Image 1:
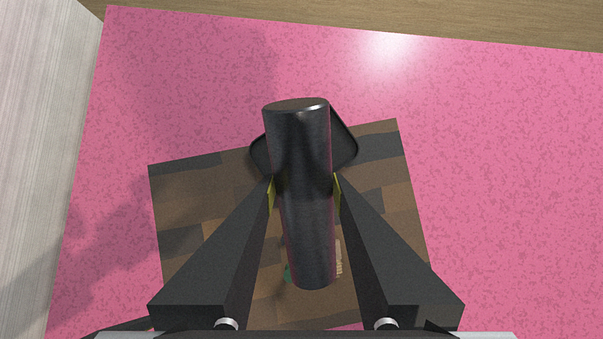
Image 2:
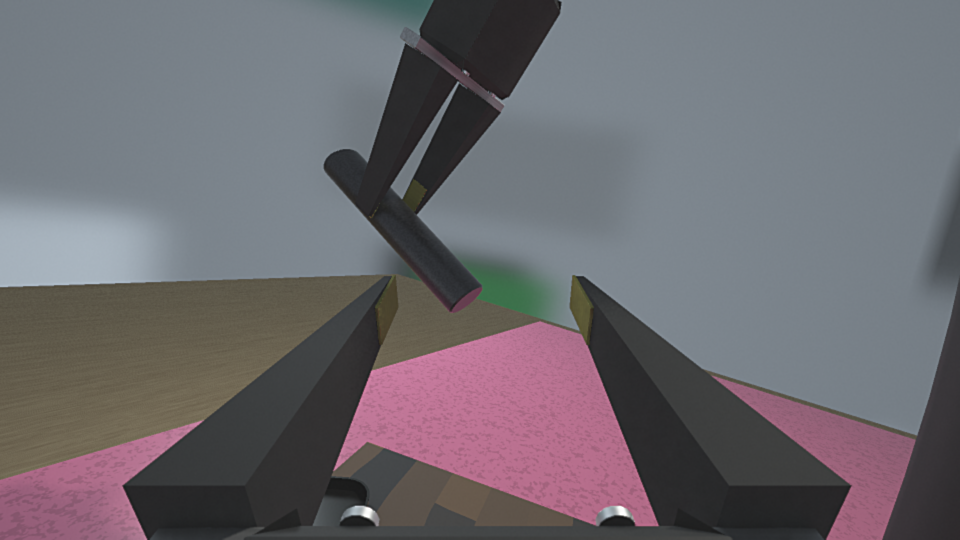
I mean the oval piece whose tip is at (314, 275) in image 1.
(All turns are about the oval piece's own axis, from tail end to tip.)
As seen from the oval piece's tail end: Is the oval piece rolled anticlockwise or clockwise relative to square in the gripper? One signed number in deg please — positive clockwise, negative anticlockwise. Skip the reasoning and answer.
-6
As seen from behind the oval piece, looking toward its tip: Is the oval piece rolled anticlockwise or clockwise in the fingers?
Anticlockwise
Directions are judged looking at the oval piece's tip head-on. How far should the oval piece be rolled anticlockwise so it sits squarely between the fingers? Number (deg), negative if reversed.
6
